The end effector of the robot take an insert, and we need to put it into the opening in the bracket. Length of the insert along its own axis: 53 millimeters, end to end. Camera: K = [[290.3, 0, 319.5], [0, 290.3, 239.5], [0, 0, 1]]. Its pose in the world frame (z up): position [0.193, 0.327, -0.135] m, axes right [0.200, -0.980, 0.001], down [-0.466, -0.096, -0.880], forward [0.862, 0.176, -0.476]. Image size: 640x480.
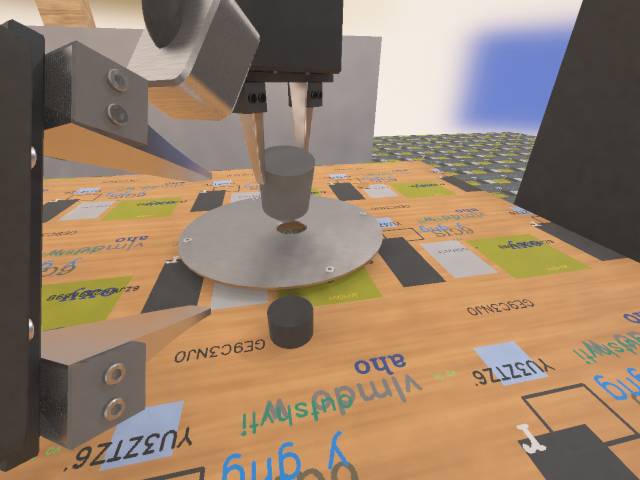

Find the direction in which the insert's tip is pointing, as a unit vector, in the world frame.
[0.27, 0.15, -0.95]

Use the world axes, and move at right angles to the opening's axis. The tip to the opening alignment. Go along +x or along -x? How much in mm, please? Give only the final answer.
0 mm

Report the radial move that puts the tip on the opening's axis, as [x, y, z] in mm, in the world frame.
[-0.2, -5.0, 0.0]

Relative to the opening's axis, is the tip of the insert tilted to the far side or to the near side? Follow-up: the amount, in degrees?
Far side, 18°

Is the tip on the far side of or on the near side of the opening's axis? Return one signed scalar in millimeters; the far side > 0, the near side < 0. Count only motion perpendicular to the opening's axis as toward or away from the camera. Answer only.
2

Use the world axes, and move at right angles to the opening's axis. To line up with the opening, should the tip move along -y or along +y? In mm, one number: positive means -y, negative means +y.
5

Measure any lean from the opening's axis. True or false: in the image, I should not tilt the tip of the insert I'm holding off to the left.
True

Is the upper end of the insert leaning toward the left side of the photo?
No

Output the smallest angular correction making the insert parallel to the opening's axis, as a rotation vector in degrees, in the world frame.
[-9, 16, 0]
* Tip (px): (285, 212)
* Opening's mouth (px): (291, 227)
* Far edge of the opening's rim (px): (291, 220)
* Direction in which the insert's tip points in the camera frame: [-0.10, 0.70, 0.71]
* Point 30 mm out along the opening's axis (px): (289, 195)
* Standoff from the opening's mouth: 14 mm
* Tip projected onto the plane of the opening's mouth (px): (286, 226)
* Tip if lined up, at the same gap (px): (290, 212)
